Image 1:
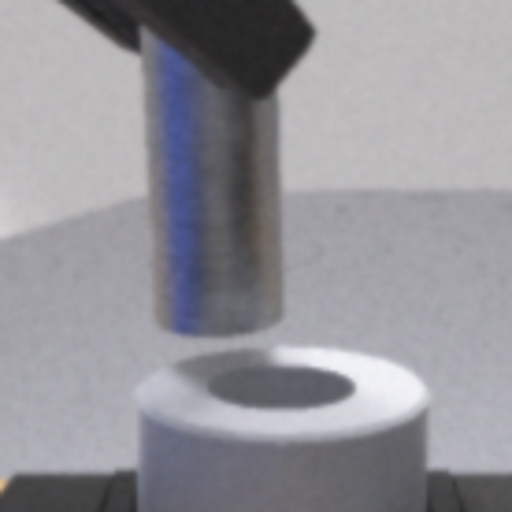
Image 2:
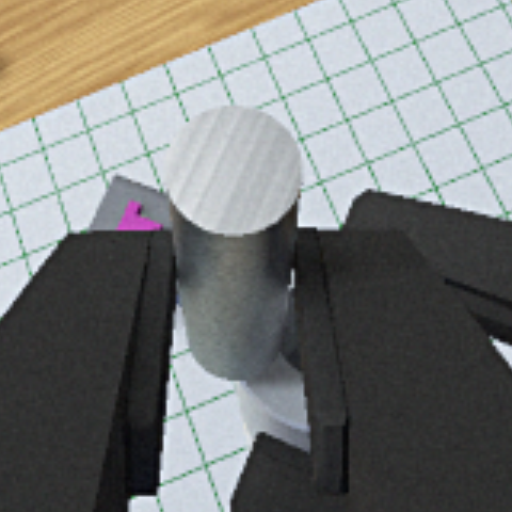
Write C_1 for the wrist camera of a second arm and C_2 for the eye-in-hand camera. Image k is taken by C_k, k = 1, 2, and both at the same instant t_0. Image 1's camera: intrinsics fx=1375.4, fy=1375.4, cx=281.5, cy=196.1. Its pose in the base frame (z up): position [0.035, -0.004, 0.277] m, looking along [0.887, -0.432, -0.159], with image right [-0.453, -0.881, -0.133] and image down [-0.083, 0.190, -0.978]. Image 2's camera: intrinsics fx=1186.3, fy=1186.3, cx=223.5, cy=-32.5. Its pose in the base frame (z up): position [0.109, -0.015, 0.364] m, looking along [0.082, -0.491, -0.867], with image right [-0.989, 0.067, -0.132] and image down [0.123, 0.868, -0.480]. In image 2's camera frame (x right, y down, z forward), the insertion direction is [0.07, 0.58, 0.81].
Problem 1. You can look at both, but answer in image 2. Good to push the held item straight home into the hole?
No. Swing the held item's back end 3 degrees left and 3 degrees away from the camera, pivoting on its leading end. Shift the held item 8 mm right. Then push it straight in.
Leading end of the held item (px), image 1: [219, 315]
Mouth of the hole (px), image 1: [281, 386]
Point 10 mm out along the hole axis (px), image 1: [281, 235]
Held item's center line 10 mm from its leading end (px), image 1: [214, 175]
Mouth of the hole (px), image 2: [325, 327]
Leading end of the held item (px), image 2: [235, 330]
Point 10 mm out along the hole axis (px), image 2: [325, 288]
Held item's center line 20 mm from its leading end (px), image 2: [234, 256]
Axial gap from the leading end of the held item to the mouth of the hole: 3 mm
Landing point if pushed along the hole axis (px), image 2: [237, 340]
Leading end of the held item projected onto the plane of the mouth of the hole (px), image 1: [219, 355]
